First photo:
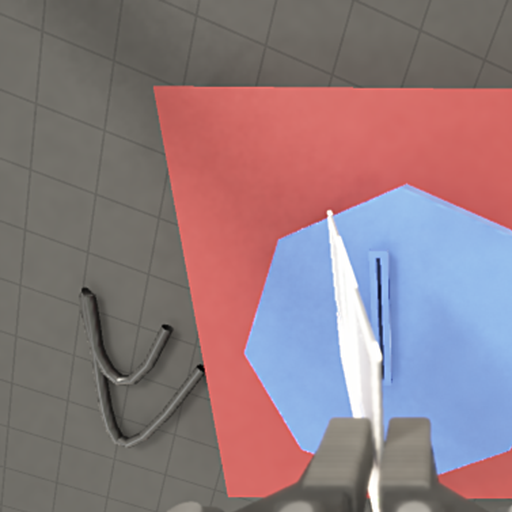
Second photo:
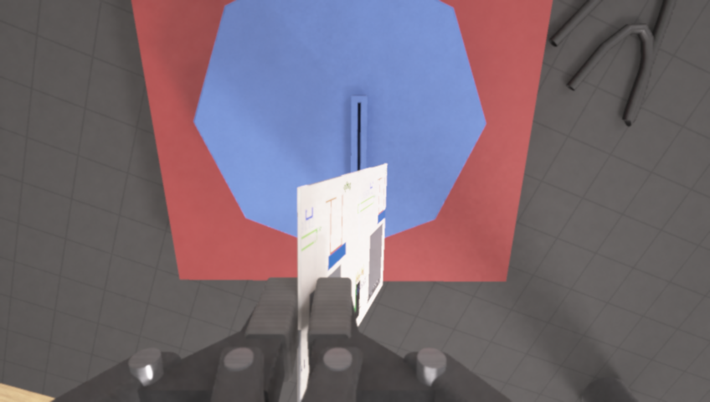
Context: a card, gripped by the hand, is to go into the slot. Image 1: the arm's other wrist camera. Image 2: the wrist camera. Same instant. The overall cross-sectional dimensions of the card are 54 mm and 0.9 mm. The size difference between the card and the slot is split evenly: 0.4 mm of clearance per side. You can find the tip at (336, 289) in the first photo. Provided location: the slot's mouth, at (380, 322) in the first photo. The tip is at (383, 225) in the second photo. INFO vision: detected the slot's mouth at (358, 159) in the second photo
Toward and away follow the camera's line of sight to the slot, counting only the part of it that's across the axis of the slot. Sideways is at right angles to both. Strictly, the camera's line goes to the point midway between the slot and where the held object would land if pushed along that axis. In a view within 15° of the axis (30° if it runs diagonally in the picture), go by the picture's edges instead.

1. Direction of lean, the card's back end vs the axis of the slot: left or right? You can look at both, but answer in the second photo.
Left

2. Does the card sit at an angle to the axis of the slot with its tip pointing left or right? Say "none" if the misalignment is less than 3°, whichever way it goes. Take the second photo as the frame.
Right

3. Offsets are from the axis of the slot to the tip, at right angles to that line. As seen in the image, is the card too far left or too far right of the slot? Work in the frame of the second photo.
Too far right

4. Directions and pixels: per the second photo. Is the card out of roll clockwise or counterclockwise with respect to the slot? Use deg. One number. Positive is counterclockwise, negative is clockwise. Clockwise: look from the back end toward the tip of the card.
0

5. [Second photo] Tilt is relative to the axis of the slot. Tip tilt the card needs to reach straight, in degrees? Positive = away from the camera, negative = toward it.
-12°

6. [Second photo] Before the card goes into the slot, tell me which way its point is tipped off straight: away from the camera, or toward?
Away

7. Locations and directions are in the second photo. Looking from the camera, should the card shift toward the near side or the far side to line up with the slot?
Near side

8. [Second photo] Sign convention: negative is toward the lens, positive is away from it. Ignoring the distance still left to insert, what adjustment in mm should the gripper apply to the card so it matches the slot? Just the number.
-23.6

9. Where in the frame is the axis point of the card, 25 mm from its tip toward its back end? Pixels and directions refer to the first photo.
(345, 323)

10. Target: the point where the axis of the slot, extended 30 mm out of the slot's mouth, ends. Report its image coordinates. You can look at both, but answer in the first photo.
(370, 348)

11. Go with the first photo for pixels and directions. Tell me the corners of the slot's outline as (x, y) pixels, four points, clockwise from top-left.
(376, 260), (380, 260), (384, 378), (380, 378)

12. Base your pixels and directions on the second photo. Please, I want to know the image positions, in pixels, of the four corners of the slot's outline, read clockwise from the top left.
(357, 104), (361, 104), (359, 210), (356, 210)

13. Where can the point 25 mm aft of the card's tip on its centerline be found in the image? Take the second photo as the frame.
(369, 240)

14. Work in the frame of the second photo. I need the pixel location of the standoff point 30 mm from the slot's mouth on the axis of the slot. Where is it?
(359, 176)

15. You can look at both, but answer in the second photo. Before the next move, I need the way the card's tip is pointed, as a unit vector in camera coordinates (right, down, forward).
[0.29, -0.15, 0.95]

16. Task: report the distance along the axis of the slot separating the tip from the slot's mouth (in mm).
30.4

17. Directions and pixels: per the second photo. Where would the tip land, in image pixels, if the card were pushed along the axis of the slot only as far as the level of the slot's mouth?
(379, 202)

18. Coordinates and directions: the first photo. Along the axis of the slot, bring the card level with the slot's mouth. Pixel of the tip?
(352, 270)

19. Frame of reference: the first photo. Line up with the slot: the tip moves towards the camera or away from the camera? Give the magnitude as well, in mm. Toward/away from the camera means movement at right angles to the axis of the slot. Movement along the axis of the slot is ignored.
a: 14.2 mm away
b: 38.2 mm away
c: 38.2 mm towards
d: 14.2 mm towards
a

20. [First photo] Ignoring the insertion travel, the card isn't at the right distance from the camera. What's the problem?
It's too close to the camera.

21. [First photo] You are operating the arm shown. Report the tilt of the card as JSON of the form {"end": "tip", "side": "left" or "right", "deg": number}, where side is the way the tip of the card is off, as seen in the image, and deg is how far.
{"end": "tip", "side": "left", "deg": 19}

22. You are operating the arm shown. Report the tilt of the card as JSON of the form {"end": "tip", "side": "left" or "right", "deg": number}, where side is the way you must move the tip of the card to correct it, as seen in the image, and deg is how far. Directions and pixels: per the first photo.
{"end": "tip", "side": "right", "deg": 19}
